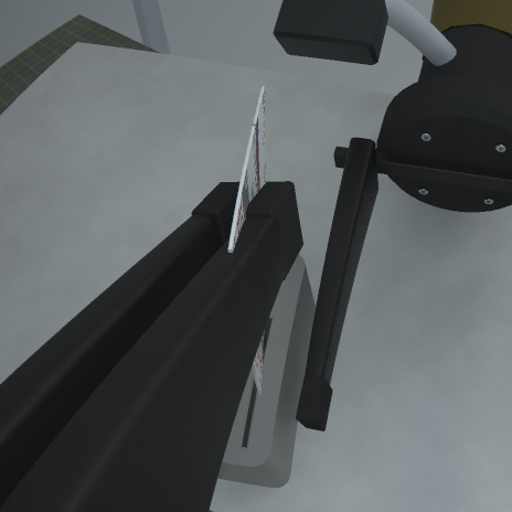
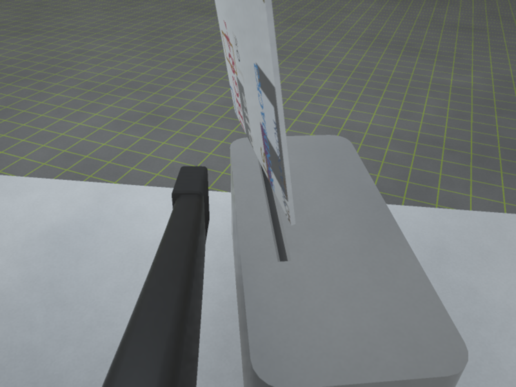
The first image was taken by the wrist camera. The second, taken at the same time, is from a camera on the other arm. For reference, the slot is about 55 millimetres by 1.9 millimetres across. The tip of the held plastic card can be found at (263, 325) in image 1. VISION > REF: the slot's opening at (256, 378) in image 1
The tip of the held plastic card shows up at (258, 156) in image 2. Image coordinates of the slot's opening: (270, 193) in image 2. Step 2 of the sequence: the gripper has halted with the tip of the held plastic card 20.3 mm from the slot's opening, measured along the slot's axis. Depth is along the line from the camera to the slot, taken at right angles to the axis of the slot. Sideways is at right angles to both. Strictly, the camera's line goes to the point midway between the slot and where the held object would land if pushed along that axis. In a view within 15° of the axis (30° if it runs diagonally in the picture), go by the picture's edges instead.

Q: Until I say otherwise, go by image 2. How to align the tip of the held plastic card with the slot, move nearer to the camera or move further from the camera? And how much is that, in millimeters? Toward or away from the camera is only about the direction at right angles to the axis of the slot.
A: 13.8 mm further
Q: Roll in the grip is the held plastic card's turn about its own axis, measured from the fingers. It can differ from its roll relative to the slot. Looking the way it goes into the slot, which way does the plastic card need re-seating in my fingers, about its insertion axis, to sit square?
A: Clockwise
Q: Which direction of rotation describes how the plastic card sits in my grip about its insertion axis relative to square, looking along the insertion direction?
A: Counterclockwise
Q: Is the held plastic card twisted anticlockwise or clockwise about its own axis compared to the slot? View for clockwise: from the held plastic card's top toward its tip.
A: anticlockwise
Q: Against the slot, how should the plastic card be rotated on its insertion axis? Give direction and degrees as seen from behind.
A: Clockwise 8°
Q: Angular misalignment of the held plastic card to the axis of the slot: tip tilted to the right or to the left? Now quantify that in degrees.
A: 9° right
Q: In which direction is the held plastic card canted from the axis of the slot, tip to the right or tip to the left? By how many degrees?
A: 9° right
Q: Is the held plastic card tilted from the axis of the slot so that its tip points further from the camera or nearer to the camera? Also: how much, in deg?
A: 1° further
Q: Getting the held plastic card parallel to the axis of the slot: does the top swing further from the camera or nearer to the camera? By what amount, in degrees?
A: 1° further
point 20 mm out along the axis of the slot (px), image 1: (243, 356)
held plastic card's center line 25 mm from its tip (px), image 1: (258, 289)
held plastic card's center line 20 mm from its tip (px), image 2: (246, 76)
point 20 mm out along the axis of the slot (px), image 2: (272, 131)
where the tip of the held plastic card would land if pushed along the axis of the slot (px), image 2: (257, 222)
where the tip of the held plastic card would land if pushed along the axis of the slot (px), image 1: (274, 349)
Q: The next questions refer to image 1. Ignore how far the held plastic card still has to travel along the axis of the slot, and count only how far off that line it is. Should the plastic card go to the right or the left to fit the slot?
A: It should go to the left.
